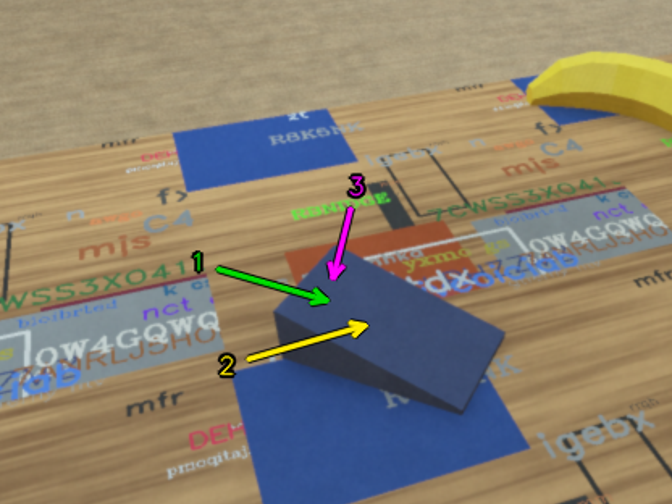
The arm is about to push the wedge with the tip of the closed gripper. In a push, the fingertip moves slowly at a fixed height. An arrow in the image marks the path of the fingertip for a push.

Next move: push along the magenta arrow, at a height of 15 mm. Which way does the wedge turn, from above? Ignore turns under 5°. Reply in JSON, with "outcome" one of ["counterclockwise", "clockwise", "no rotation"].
{"outcome": "counterclockwise"}

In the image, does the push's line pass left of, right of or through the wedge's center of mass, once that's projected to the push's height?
Left of it

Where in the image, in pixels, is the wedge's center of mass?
[371, 325]

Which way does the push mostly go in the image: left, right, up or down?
down

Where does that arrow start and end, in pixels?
From [350, 209] to [333, 277]
